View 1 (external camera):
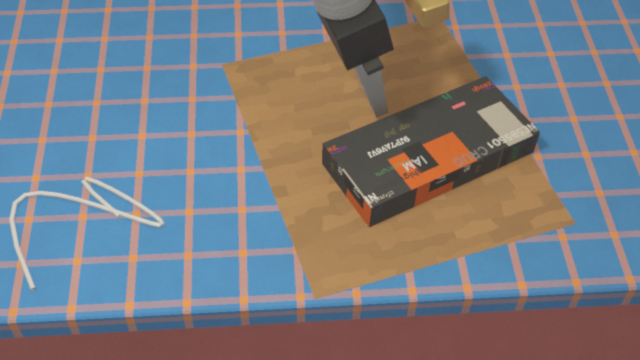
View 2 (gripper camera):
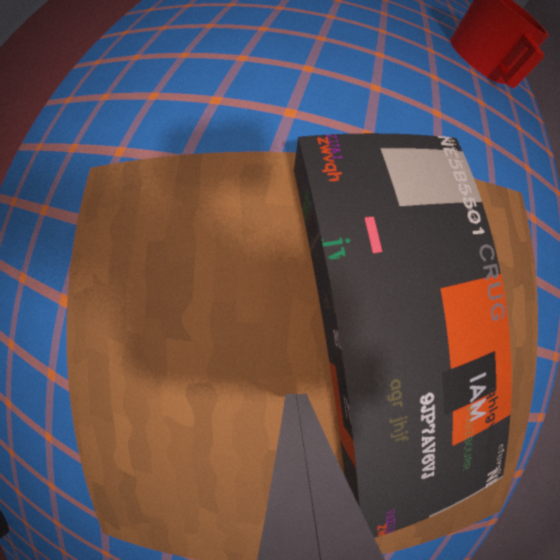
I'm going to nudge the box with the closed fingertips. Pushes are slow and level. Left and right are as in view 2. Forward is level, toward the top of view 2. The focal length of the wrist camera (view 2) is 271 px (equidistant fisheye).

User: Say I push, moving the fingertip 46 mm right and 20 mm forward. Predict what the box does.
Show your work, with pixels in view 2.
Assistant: The push goes from [295, 404] to [392, 356].
In view 2, it goes mostly right.
The center of mass is at [424, 337].
The push's line passes through the center of mass.
Pushing right, through the center of mass, slides it with almost no turn.
Answer: It slides along with almost no turn.

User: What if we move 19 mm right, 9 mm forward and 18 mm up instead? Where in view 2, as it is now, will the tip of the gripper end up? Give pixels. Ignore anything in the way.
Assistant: [348, 393]
